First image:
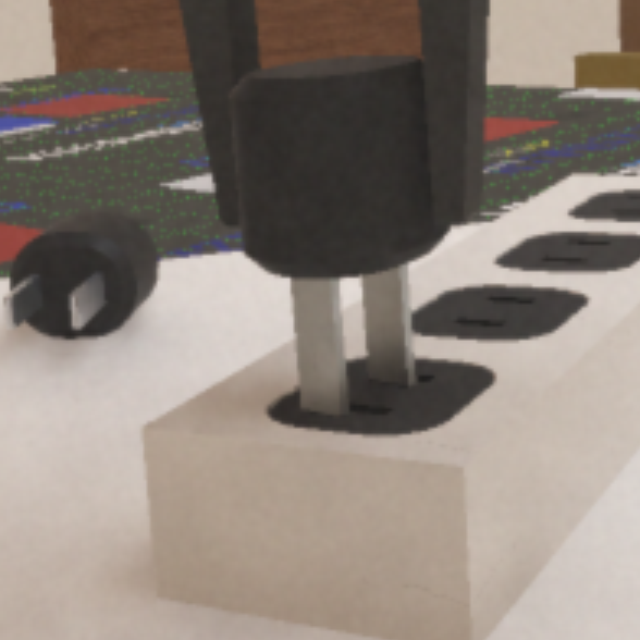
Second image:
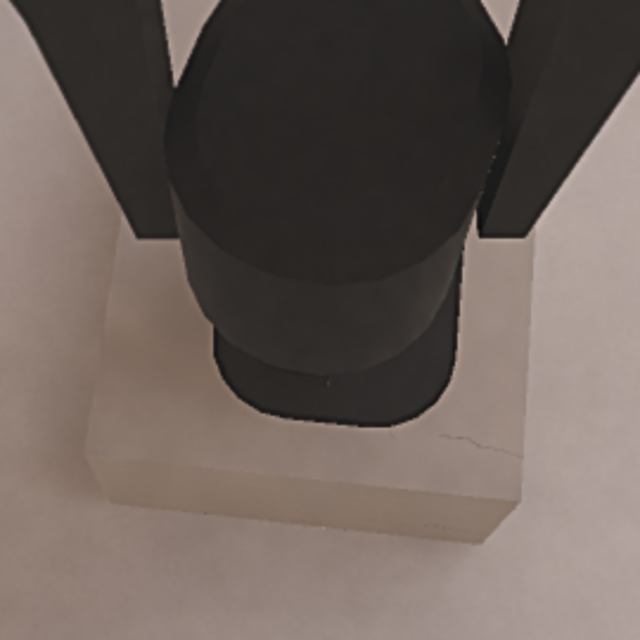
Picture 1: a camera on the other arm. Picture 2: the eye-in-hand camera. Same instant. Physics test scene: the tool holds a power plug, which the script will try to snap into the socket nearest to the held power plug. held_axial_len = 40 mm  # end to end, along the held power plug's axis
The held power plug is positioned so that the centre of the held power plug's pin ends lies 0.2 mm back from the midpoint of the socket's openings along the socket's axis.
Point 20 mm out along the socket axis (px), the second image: x=355, y=186

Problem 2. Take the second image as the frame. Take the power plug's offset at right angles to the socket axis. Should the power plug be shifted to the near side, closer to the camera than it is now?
No

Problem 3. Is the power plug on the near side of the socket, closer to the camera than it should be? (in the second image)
Yes
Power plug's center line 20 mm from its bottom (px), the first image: x=347, y=237
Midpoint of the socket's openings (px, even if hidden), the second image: x=340, y=281
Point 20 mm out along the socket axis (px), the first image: x=374, y=233
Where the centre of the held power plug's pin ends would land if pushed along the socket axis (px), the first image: x=359, y=400
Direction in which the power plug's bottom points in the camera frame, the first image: [0.08, 0.98, 0.19]
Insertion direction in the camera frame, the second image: [-0.01, 0.29, 0.96]
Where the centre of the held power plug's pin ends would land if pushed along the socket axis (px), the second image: x=321, y=312

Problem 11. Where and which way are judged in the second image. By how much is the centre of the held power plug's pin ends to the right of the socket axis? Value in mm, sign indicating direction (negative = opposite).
-1.4

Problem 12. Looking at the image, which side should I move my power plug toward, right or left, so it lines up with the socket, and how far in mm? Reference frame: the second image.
Right, 1.4 mm

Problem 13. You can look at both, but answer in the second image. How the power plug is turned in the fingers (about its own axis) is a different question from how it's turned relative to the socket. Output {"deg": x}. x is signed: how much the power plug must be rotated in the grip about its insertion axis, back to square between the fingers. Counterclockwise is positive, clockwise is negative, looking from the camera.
{"deg": 20}

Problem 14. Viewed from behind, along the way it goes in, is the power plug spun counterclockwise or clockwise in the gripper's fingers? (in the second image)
clockwise
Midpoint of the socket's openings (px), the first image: x=383, y=392
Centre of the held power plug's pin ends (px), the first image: x=359, y=398
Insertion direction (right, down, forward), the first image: [0.06, 0.98, 0.19]
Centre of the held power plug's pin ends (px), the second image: x=321, y=312
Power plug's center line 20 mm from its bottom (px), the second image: x=329, y=223

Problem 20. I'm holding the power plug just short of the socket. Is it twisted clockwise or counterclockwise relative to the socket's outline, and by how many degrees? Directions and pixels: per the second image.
Clockwise, 14 degrees.

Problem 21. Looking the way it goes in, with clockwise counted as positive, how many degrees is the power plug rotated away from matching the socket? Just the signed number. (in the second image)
+14
